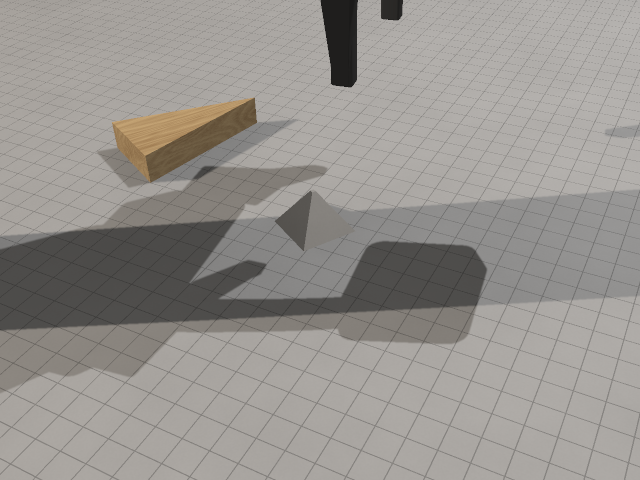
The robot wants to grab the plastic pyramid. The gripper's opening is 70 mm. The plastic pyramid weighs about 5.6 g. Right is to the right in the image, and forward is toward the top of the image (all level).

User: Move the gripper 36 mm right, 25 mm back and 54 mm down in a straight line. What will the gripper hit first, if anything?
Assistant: Nothing
